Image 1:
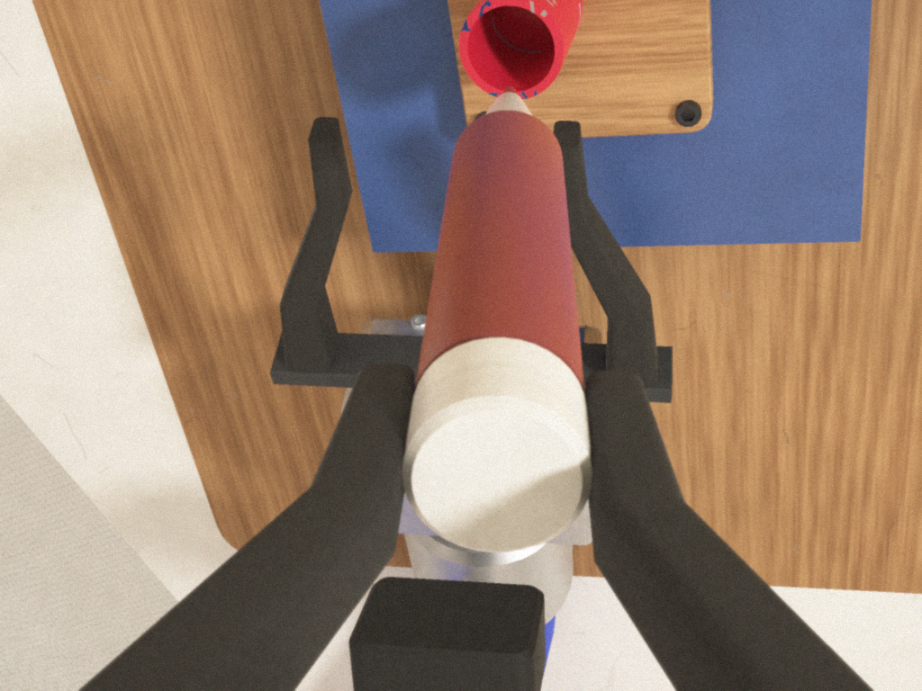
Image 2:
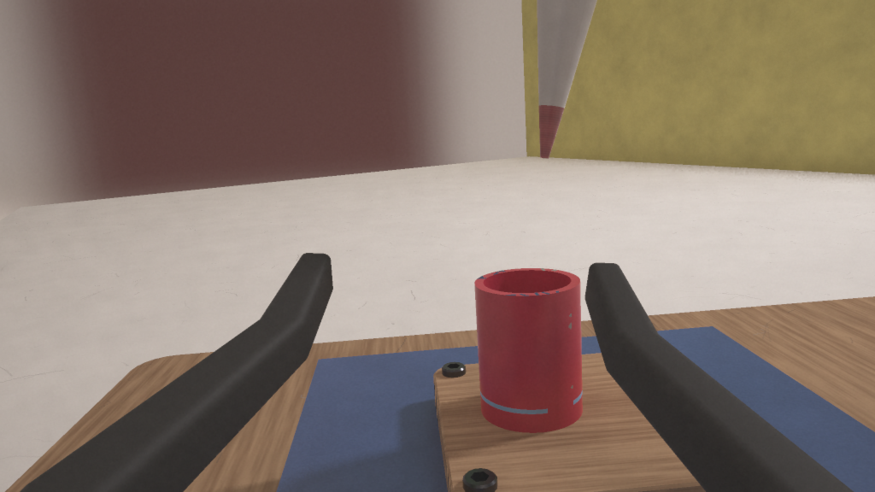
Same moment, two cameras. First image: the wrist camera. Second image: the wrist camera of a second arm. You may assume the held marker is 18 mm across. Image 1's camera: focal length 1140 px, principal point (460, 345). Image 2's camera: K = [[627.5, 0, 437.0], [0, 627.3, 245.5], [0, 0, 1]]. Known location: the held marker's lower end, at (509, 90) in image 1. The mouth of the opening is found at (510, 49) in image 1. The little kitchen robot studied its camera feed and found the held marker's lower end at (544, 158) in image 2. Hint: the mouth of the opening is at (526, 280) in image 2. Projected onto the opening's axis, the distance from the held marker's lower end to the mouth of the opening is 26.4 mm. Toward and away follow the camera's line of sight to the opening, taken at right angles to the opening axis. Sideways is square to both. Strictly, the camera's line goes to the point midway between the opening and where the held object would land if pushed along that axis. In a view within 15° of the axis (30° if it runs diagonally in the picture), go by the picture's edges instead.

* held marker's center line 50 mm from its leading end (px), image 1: (506, 179)
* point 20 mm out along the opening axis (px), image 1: (492, 83)
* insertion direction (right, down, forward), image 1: [0.22, -0.55, 0.80]
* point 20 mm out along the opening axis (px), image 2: (523, 190)
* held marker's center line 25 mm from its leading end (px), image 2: (561, 38)
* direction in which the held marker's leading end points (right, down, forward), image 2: [-0.12, 0.99, 0.11]
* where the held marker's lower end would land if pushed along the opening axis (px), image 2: (547, 278)
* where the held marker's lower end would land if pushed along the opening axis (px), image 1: (532, 44)
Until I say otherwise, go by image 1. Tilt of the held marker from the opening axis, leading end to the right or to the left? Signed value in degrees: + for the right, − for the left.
-7
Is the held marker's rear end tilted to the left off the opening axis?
no
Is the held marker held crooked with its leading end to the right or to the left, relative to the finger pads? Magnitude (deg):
0°
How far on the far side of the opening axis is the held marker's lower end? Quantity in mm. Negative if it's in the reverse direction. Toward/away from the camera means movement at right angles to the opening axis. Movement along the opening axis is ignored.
-3.4
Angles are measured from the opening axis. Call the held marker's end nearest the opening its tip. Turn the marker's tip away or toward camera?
toward
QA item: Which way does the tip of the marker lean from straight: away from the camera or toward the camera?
The tip leans 10° away from the camera.
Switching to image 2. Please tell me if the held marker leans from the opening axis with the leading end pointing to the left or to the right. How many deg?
left, 10°
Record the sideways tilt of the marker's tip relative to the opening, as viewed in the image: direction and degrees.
Left, 10°
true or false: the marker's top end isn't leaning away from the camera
false
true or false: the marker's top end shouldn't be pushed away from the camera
true
